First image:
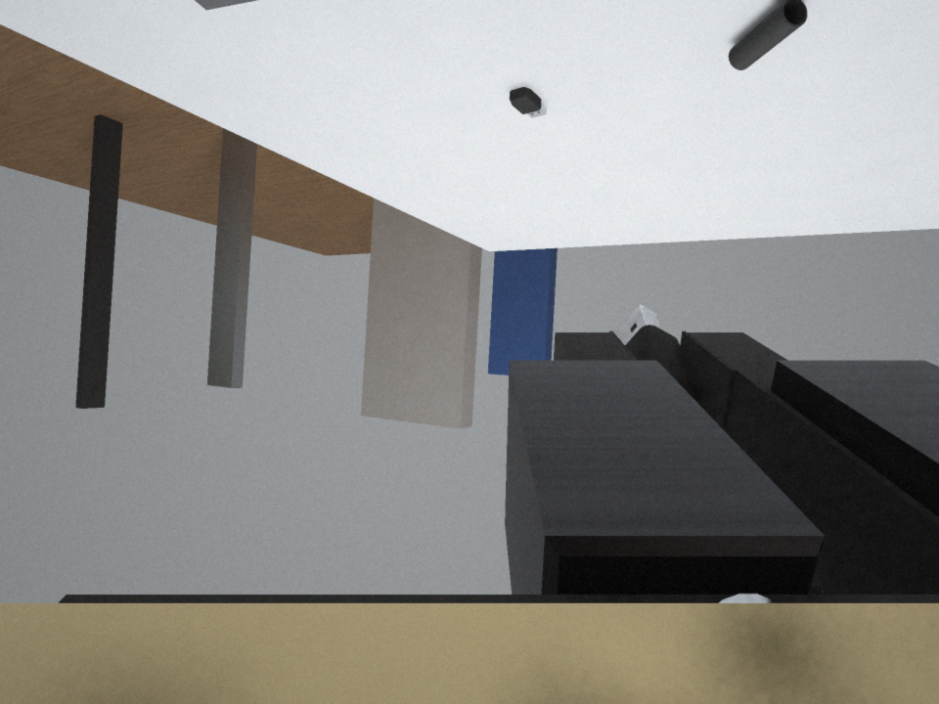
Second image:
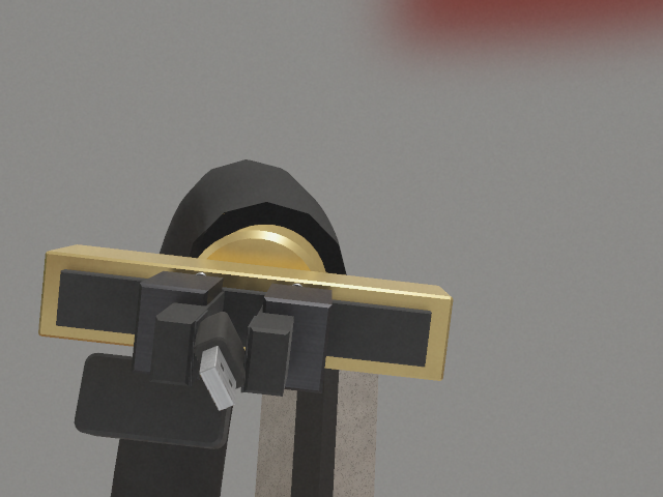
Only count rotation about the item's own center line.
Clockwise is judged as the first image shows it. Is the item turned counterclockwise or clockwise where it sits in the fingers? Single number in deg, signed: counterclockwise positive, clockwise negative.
-28

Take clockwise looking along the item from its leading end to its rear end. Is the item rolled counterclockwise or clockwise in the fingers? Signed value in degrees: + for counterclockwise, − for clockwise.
28
